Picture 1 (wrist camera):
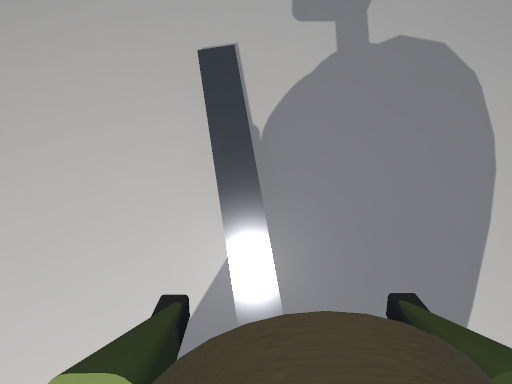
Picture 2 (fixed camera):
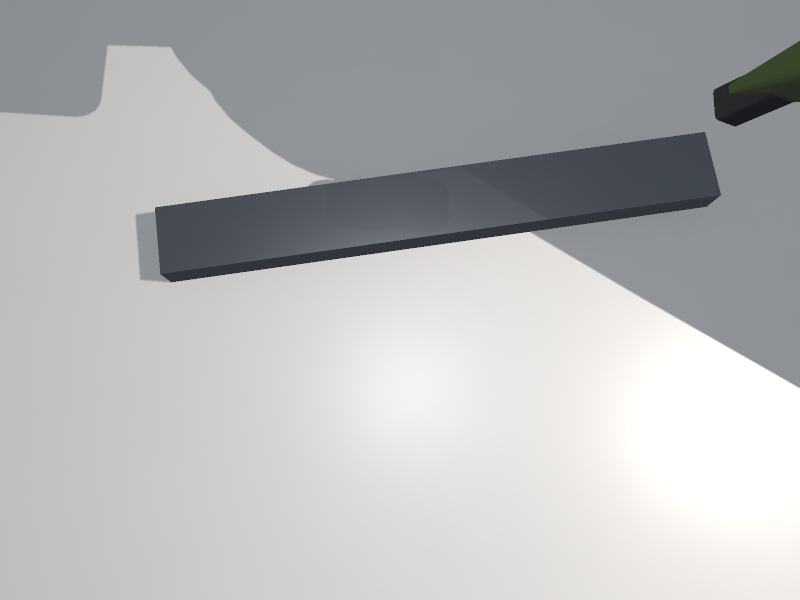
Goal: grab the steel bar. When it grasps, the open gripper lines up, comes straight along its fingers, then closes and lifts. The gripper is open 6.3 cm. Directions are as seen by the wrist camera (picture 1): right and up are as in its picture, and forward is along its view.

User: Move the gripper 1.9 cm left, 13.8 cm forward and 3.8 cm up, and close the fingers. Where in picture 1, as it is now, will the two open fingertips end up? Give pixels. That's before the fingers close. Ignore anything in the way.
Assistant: (199, 189) and (287, 189)

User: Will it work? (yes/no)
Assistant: yes
